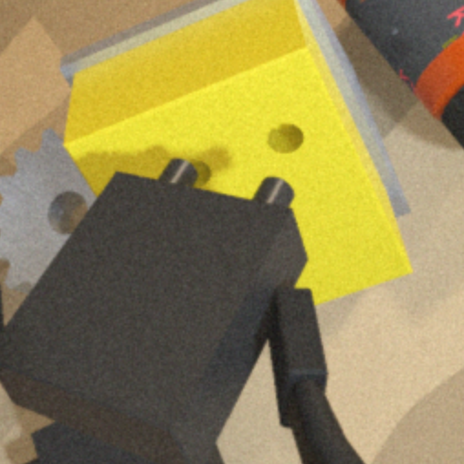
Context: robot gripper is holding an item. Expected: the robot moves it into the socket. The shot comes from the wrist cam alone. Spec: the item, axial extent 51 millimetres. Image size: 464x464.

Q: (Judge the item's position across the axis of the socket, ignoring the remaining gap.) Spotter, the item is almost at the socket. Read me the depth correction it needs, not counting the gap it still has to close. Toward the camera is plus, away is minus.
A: -5.5 mm

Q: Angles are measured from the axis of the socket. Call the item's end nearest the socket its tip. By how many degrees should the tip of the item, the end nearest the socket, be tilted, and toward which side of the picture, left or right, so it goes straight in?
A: 30° to the left

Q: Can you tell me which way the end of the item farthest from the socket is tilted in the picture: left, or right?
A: Left

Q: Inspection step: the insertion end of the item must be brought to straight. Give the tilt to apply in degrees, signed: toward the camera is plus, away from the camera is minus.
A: -13°

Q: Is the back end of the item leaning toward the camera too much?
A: No

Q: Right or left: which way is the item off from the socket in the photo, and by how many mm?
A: Left, 1.9 mm

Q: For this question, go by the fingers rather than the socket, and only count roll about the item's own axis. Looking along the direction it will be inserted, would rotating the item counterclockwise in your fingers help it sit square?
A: No

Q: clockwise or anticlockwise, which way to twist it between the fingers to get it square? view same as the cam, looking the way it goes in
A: clockwise

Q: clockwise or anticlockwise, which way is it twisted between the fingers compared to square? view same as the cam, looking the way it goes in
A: anticlockwise

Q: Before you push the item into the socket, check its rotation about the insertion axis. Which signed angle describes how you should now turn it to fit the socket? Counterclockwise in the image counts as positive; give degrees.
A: +11°

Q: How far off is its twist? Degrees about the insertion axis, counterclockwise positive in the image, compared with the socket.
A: -11
